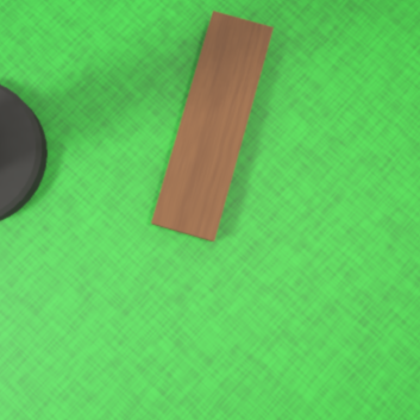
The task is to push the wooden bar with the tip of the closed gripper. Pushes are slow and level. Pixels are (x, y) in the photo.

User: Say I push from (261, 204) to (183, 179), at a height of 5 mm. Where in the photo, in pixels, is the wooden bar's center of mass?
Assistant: (212, 126)

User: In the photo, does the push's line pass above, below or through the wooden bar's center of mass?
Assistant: Below it

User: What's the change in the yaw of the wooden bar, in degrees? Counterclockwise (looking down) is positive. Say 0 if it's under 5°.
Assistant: -27
